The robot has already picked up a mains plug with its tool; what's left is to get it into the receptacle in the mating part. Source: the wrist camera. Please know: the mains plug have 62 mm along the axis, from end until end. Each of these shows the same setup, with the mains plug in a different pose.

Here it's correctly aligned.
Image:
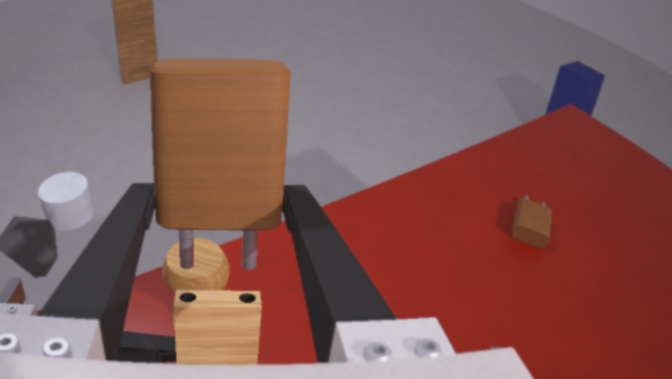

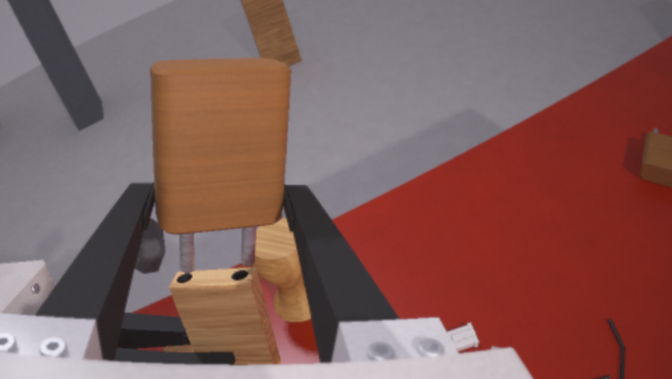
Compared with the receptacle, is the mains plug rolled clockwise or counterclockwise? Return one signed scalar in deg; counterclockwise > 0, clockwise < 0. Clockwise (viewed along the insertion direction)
29
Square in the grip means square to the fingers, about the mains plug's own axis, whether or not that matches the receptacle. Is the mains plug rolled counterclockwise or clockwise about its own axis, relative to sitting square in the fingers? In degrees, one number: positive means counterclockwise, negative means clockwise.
14
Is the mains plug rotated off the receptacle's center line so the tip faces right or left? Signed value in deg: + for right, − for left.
-15
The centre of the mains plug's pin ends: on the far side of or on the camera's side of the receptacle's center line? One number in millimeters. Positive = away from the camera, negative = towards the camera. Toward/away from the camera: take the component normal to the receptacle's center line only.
-2.9
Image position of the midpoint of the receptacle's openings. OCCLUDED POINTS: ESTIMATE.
(211,276)
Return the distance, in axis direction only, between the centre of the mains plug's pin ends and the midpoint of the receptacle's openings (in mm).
4.6 mm

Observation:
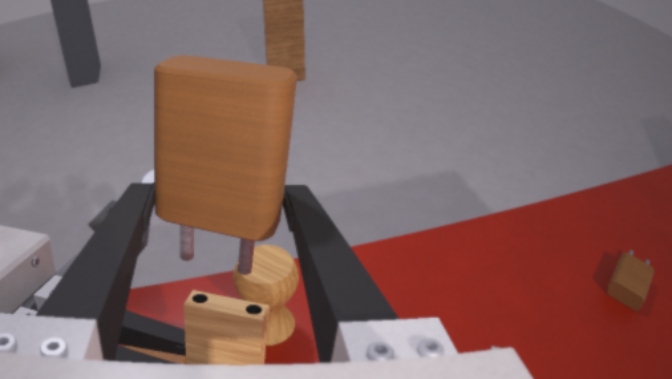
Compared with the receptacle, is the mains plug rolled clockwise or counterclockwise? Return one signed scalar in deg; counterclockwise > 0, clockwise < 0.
0
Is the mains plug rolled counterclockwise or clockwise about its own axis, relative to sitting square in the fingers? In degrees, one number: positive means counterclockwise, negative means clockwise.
-18
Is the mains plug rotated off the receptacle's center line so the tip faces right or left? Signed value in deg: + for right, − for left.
-2
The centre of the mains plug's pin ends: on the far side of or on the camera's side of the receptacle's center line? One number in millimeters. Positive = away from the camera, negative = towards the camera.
-3.8
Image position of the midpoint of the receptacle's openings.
(226,304)
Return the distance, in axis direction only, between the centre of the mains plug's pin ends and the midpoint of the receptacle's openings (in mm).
18.0 mm
